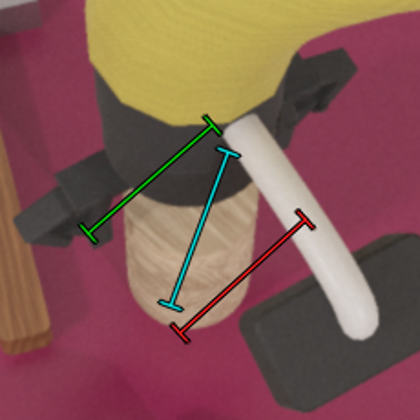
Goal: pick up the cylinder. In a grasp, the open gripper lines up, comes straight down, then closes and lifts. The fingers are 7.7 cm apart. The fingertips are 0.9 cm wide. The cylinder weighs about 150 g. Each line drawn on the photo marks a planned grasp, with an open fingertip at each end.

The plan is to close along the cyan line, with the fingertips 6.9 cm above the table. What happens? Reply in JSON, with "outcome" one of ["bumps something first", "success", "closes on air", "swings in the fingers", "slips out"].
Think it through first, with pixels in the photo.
Open fingertips: (170, 305) and (228, 152)
Way in: clear.
The fingers overlap it by 2.6 cm from their tips.
Width at the pads: 5.7 cm
Once gripped, the pads press on it head-on.
Weight: about 150 g
Center of mass: (189, 233), 0.6 cm horizontally from the middle of where it's gripped
The pads can hold that.
Answer: {"outcome": "success"}
